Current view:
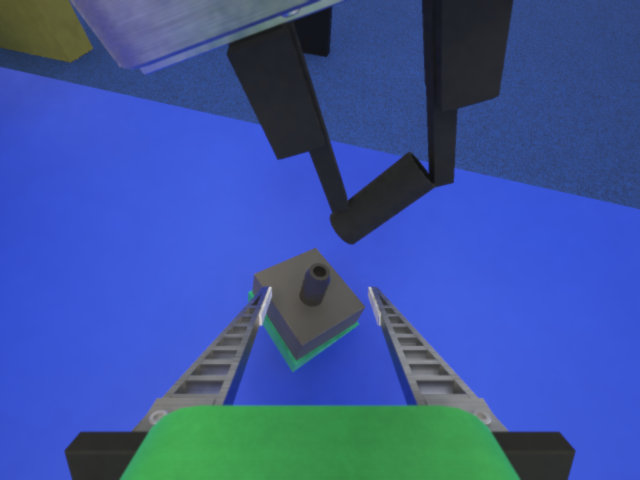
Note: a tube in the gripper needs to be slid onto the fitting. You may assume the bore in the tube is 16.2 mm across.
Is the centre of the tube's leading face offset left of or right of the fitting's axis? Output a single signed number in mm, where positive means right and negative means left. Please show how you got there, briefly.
Leading end at [342, 228], fitting at [319, 271]
Gap along the axis ≈ 36.7 mm
Pushed straight on, it lands at [326, 271]
Its miss has a component of 6.7 px right
Scale that way ≈ 1.71 px/mm
Offset = 6.7 / 1.71 = 3.9 mm
=> 3.9
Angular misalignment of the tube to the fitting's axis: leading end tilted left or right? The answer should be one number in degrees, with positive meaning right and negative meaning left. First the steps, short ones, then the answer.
Leading end at [342, 228]
30 mm back along its center line: [390, 192]
If it were straight, that would be at [360, 181]
The difference has a component of 34.0 px right
At about 2.26 px/mm, that's 34.0 / 2.26 = 15.0 mm
Its tail end leans asin(15.0 / 30) = 30° that way, so its leading end points left
=> -30
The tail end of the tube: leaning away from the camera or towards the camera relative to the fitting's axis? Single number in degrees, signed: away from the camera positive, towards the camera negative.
15
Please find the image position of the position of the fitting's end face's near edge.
[316, 279]
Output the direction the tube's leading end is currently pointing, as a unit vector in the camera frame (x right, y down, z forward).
[-0.70, 0.53, 0.47]
